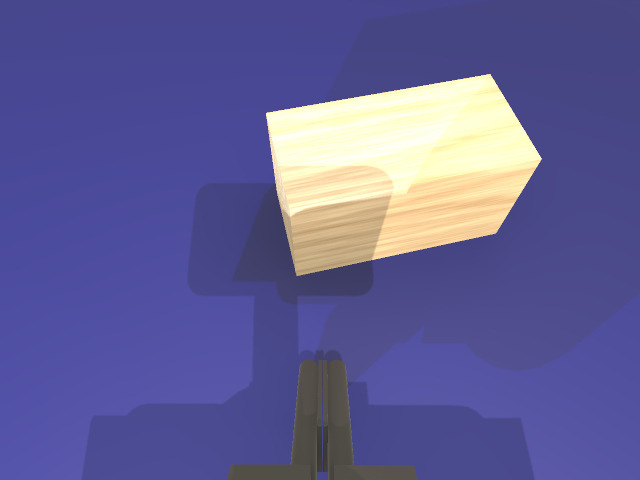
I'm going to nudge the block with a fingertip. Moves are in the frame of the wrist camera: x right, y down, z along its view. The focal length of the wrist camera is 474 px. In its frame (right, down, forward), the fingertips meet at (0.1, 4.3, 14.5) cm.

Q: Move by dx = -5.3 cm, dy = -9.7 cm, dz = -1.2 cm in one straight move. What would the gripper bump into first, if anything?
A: Nothing

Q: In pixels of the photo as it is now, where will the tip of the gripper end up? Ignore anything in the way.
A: (134, 43)
